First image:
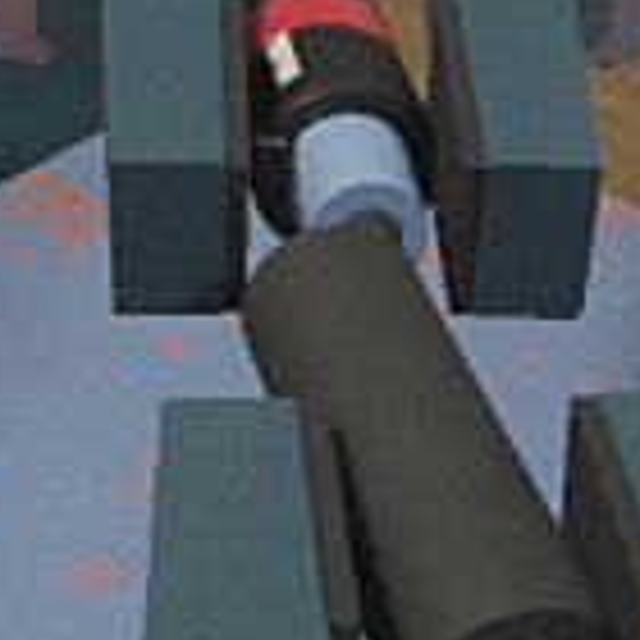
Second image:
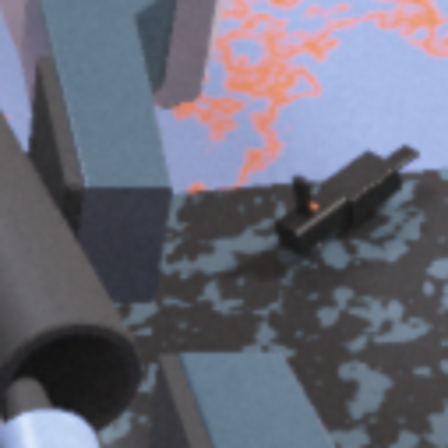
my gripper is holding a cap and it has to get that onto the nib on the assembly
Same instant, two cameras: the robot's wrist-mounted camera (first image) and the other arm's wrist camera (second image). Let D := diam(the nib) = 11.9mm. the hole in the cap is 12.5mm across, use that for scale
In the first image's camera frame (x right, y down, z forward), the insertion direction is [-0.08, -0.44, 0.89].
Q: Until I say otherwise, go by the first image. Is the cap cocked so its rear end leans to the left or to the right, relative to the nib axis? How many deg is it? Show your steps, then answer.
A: Leading end at [329, 303]
30 mm back along its center line: [431, 517]
If it were straight, that would be at [387, 503]
The difference has a component of 37.8 px to the right
At about 14.14 px/mm, that's 37.8 / 14.14 = 2.7 mm
Its rear end leans asin(2.7 / 30) = 5° that way, so its leading end points to the left
Answer: Right, 5°
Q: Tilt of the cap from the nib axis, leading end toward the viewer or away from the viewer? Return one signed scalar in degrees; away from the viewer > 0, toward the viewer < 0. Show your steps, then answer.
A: Leading end at [329, 303]
30 mm back along its center line: [431, 517]
If it were straight, that would be at [387, 503]
The difference has a component of 27.8 px away from the viewer
At about 11.7 px/mm, that's 27.8 / 11.7 = 2.4 mm
Its rear end leans asin(2.4 / 30) = 5° that way, so its leading end points toward the viewer
Answer: -5
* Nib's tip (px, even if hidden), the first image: [384, 285]
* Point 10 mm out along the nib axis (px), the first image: [404, 344]
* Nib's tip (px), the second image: [24, 393]
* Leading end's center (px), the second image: [69, 385]
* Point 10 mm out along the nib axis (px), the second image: [7, 329]
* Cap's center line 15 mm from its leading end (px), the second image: [26, 300]
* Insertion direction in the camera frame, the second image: [0.08, 0.58, -0.81]
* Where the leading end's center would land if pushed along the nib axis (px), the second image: [73, 395]
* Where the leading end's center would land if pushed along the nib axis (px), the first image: [326, 294]
